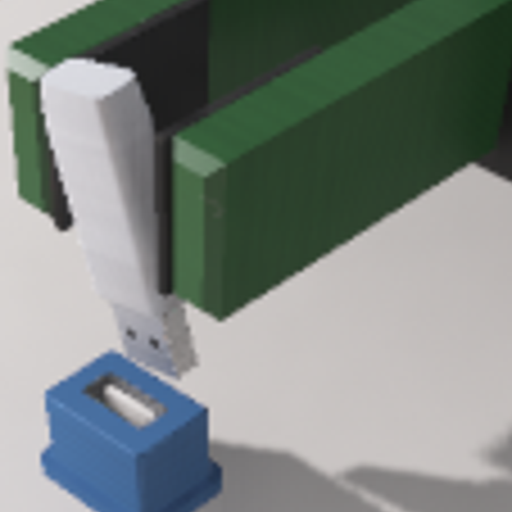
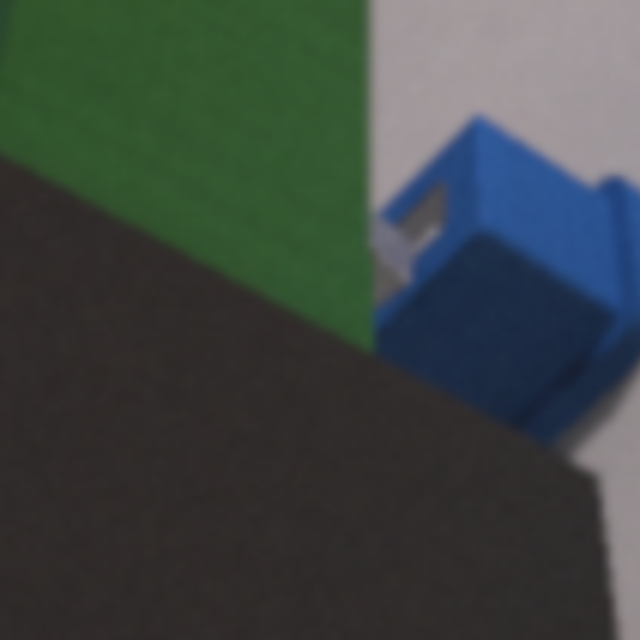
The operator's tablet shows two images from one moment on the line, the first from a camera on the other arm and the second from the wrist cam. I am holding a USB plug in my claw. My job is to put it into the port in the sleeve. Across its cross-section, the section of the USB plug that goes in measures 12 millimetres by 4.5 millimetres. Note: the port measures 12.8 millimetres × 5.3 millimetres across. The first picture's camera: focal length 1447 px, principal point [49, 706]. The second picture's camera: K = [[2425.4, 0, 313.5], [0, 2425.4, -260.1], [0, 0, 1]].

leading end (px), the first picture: [162, 361]
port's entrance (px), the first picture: [124, 399]
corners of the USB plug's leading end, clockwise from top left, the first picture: [125, 358], [146, 342], [199, 364], [178, 381]
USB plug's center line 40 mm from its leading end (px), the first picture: [95, 114]
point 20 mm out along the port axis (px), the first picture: [114, 288]
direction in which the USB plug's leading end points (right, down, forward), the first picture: [0.27, 0.65, 0.71]
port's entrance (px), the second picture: [390, 256]
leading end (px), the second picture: [355, 308]
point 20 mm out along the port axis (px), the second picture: [178, 124]
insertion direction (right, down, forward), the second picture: [0.80, 0.55, 0.25]
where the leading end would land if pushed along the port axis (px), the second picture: [386, 327]
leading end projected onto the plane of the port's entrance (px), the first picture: [163, 376]
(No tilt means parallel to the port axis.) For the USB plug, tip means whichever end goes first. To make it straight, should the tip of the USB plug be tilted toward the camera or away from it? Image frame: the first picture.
The tip should be tilted 4° away from the camera.
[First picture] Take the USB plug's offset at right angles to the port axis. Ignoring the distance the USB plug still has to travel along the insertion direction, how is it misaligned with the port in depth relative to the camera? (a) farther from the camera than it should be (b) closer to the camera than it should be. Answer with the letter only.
a
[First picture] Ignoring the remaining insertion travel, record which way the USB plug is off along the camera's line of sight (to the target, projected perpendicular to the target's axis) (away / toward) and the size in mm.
Away, 5 mm
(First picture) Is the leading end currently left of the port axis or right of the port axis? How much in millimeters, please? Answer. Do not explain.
right, 6 mm
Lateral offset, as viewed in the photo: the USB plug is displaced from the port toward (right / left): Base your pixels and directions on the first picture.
Right
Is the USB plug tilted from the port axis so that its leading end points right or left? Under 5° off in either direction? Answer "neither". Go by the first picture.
right
